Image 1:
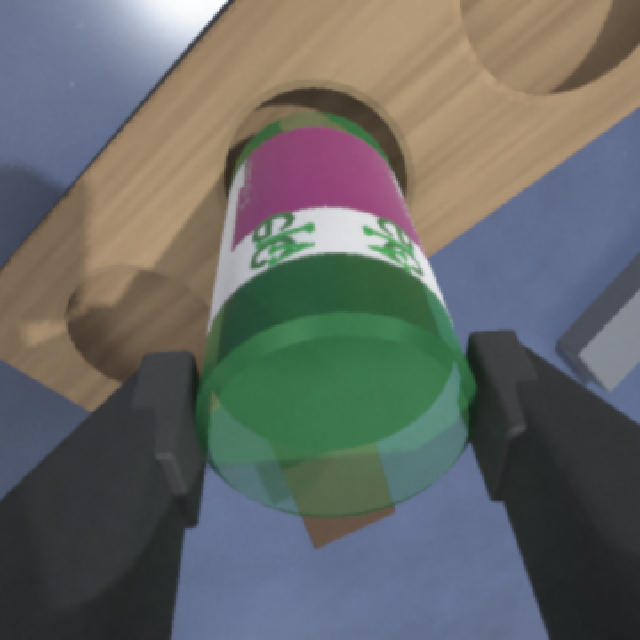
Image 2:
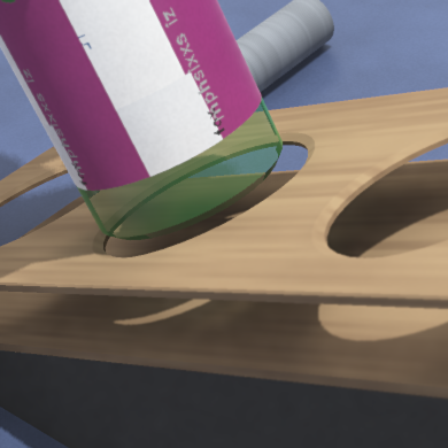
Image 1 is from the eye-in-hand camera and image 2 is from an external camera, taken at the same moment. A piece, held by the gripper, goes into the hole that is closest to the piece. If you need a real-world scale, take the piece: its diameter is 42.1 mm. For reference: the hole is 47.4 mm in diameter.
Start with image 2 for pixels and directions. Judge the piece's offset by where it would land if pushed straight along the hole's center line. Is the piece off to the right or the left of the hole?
It's off to the left.
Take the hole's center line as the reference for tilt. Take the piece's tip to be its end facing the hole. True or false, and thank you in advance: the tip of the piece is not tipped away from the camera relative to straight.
False
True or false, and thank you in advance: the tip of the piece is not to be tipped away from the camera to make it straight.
True
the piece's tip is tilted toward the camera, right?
no
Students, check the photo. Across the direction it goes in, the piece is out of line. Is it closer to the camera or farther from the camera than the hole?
Farther
